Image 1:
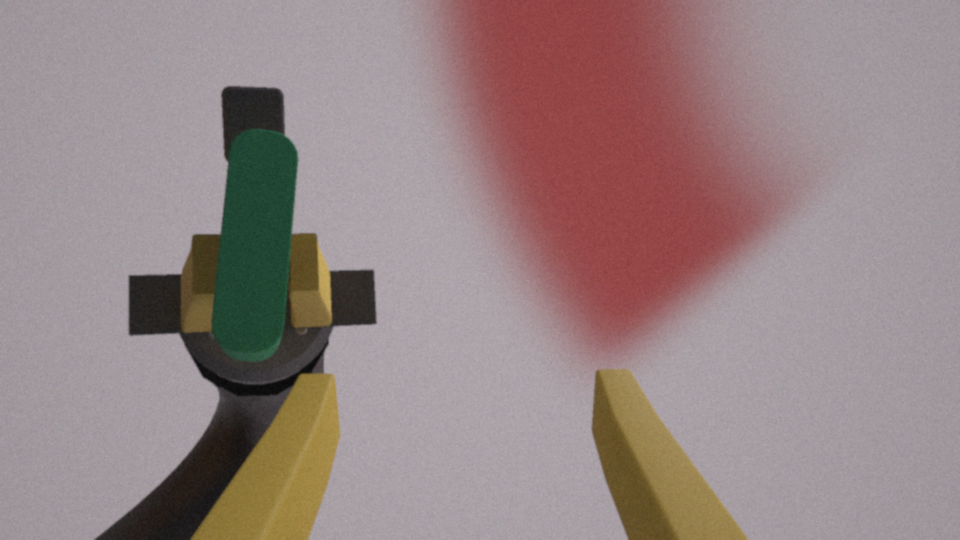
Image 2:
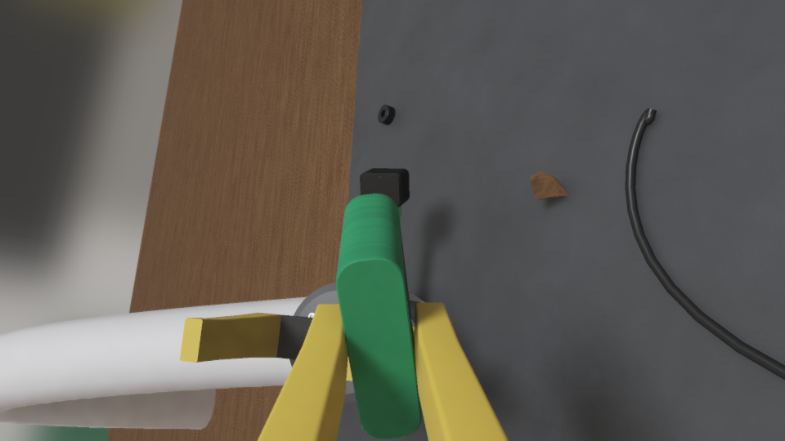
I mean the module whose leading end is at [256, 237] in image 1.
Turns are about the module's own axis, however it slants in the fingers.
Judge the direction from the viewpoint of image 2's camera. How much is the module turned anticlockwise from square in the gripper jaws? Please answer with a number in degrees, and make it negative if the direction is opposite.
6.4
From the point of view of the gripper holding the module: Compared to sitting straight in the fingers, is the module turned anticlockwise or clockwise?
anticlockwise
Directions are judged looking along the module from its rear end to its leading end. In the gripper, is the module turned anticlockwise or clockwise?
anticlockwise
